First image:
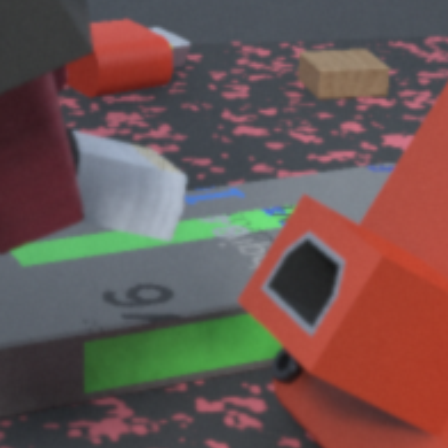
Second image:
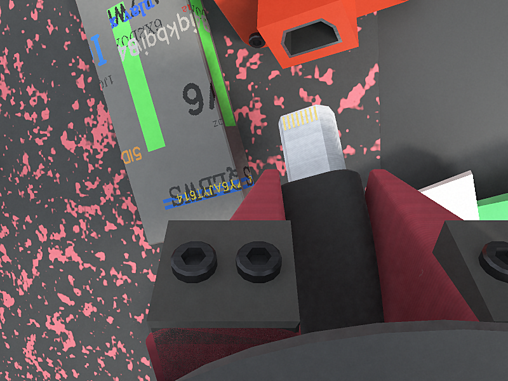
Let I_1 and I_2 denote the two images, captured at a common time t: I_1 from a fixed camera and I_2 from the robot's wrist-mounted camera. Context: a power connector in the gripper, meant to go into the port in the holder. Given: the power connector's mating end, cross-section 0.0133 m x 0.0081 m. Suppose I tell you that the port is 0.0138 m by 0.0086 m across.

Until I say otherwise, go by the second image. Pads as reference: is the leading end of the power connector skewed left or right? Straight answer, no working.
Left
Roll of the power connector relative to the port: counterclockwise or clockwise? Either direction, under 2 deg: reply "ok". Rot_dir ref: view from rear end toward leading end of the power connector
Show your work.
Across its leading end, its midline runs from (279,123) to (329,106)
Matched to the port, that would run from (279,123) to (329,106)
So it's rolled about 0°
So: ok
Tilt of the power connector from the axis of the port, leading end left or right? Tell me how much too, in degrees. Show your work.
Leading end at (303,115)
30 mm back along its center line: (326,235)
If it were straight, that would be at (305,231)
The difference has a component of 21.8 px right
At about 4.53 px/mm, that's 21.8 / 4.53 = 4.8 mm
Its rear end leans asin(4.8 / 30) = 9° that way, so its leading end points left
So: Left, 9 deg
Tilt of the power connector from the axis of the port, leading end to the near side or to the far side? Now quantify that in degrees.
Near side, 10 deg
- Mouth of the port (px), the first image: (306,279)
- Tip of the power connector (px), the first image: (159,192)
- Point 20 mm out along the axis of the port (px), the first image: (190,217)
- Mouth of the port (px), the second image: (308,37)
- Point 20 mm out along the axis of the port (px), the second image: (310,99)
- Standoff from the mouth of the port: 25.0 mm
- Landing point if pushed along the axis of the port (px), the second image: (302,37)
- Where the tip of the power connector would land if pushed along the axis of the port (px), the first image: (304,269)
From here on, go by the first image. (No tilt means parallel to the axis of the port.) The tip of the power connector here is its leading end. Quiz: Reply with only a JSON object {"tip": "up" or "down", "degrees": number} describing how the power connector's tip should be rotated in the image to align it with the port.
{"tip": "down", "degrees": 13}
